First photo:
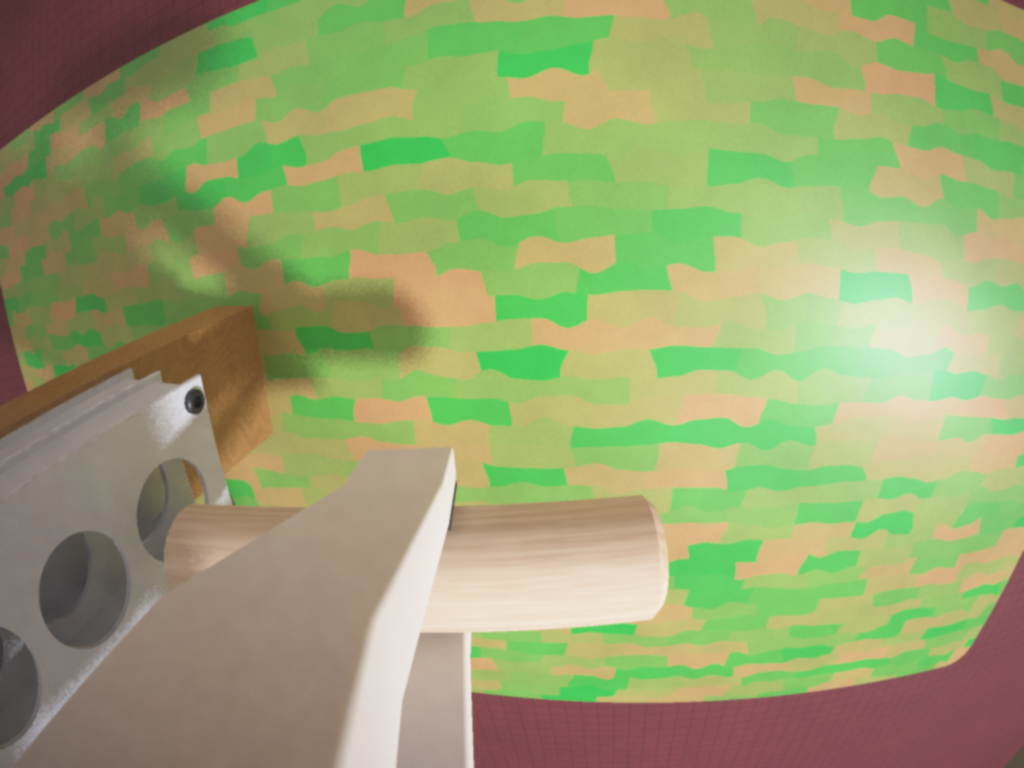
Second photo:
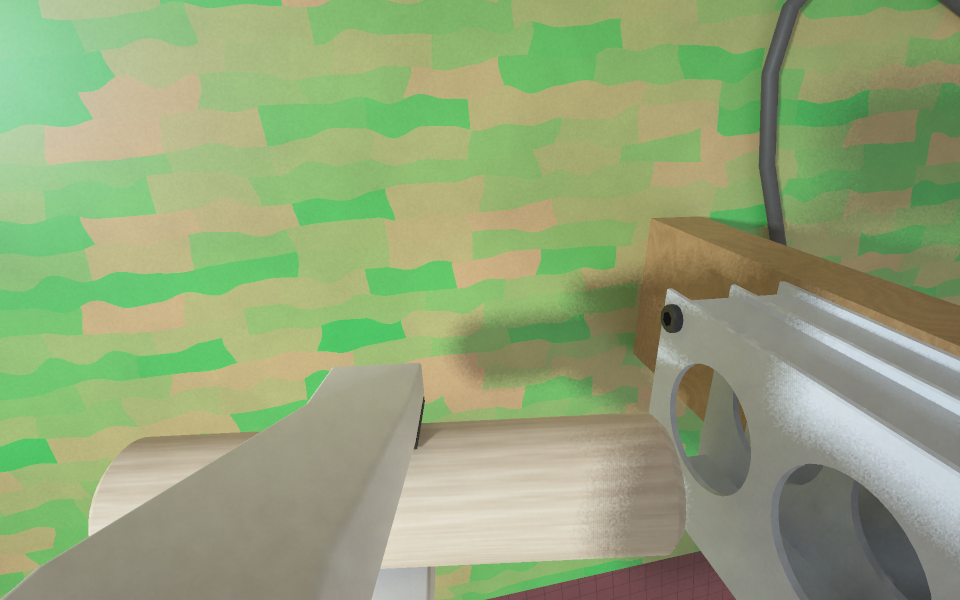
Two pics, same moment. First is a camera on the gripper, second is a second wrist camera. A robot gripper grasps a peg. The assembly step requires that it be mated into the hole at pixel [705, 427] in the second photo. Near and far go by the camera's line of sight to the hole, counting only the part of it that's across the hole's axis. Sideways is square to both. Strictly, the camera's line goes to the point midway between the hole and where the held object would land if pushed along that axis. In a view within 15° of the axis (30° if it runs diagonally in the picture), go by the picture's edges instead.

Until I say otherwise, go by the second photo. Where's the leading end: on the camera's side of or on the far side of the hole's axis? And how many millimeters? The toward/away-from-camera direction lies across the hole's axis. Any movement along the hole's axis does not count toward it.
10.4 mm to the camera's side
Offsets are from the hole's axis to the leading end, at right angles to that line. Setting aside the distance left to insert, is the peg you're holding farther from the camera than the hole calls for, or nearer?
Nearer
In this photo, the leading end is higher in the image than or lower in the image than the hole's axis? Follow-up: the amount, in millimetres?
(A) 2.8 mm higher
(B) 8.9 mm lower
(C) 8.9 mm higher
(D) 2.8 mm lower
B
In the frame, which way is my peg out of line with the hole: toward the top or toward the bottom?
bottom
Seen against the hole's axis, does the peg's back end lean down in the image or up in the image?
up
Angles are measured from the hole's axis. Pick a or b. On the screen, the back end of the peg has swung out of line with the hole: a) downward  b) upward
b
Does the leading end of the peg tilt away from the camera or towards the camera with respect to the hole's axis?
towards
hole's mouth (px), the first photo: [174, 511]
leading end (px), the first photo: [191, 557]
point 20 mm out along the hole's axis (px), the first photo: [230, 526]
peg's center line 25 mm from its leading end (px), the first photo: [284, 565]
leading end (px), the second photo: [663, 479]
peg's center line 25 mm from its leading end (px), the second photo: [531, 486]
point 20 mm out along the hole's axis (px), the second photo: [621, 437]
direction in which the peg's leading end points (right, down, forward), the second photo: [1.00, -0.05, -0.01]
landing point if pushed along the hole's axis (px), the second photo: [747, 468]
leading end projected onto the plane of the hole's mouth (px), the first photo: [142, 540]
